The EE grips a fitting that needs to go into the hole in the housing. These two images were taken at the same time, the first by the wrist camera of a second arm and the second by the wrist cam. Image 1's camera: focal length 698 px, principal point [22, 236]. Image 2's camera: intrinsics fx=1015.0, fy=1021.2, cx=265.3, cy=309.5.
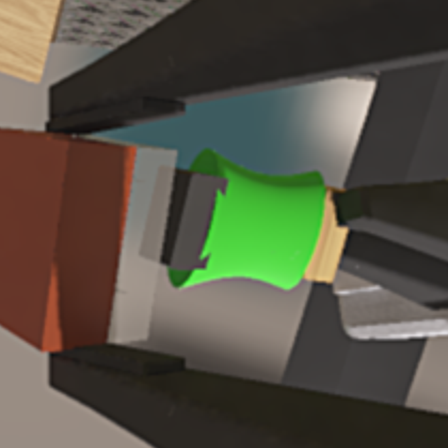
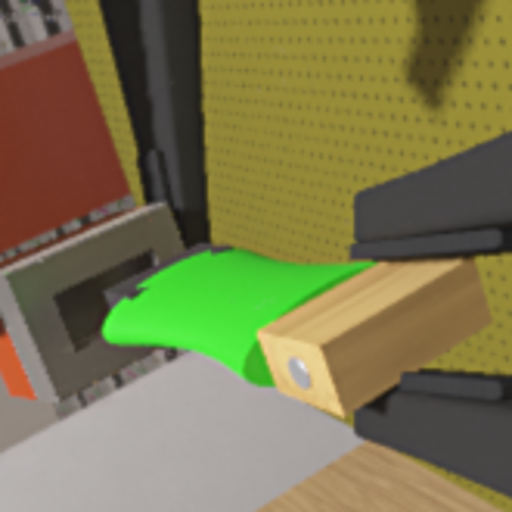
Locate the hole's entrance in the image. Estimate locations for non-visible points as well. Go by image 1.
[118, 232]
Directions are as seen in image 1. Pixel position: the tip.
[164, 216]
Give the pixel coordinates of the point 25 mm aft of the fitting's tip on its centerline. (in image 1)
[236, 223]
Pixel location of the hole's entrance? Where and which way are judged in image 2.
[115, 299]
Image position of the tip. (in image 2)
[160, 290]
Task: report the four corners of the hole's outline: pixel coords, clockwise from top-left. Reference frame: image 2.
[51, 295], [152, 248], [174, 303], [76, 353]
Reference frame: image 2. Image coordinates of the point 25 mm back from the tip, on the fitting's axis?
[232, 303]
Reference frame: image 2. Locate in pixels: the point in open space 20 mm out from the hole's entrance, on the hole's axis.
[168, 297]
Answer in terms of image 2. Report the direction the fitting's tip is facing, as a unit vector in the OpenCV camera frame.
[-0.52, -0.09, 0.85]
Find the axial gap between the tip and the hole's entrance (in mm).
11.5
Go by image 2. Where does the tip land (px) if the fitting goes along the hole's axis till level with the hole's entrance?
[130, 292]
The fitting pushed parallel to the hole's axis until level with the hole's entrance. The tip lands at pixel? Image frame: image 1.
[121, 215]
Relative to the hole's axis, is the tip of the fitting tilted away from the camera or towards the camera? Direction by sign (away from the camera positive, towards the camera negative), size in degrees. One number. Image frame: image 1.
-5
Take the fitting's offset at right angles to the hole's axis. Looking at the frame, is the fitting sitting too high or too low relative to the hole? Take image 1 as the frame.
Too high
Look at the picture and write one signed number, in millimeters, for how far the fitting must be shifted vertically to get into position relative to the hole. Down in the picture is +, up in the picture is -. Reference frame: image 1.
+3.1 mm
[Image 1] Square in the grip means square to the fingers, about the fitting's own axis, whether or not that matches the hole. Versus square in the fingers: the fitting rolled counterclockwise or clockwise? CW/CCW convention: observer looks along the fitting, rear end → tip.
counterclockwise
